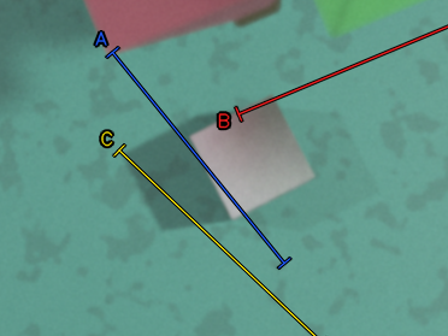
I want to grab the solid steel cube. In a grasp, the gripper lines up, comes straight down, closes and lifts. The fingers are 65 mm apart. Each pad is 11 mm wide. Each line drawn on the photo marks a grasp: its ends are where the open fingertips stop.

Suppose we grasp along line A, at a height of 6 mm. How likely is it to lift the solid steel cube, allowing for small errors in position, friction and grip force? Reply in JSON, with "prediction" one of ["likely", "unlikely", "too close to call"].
{"prediction": "likely"}
